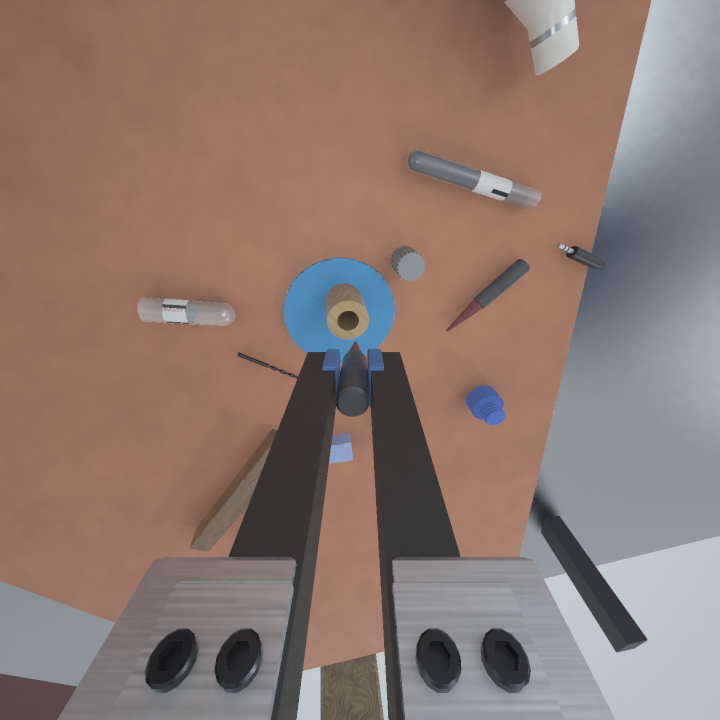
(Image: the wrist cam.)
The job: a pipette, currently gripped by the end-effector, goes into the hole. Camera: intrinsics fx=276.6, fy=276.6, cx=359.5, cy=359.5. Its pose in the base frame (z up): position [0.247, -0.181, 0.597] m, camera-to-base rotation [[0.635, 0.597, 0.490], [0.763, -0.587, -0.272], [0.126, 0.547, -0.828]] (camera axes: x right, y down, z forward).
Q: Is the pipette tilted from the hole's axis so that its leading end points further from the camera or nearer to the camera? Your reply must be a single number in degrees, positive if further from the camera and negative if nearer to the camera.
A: 14.6
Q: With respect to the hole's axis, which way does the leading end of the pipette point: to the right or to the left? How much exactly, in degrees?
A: 4.5° right
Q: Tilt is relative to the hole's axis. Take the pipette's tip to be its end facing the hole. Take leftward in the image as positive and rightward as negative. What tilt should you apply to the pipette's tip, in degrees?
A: 4.5°
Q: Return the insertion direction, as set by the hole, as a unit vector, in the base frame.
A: [0.00, 0.00, -1.00]
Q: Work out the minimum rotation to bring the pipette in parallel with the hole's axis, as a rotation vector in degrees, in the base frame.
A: [3, 15, 0]
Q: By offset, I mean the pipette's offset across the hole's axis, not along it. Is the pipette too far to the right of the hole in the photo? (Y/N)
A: Y
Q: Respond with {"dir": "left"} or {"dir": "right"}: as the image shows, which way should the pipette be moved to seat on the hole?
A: {"dir": "left"}
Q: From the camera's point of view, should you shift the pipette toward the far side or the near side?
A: The near side
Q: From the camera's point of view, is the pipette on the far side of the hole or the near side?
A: The far side
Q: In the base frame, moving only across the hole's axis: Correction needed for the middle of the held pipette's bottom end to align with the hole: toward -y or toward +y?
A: +y
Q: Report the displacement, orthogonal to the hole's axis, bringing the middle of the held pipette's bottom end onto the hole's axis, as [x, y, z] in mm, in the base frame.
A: [-5.2, 1.2, 0.0]
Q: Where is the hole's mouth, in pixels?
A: (348, 320)
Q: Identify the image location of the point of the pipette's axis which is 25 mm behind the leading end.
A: (354, 357)
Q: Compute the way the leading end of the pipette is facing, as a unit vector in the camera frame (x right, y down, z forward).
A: [0.00, -0.34, 0.94]
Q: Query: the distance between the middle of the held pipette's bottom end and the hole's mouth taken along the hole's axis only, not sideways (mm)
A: 19.7
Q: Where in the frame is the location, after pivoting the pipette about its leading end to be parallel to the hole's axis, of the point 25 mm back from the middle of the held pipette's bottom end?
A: (361, 367)
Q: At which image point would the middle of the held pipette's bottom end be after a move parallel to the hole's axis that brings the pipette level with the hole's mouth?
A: (352, 327)
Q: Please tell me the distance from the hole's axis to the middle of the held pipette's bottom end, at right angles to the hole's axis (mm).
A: 5.4
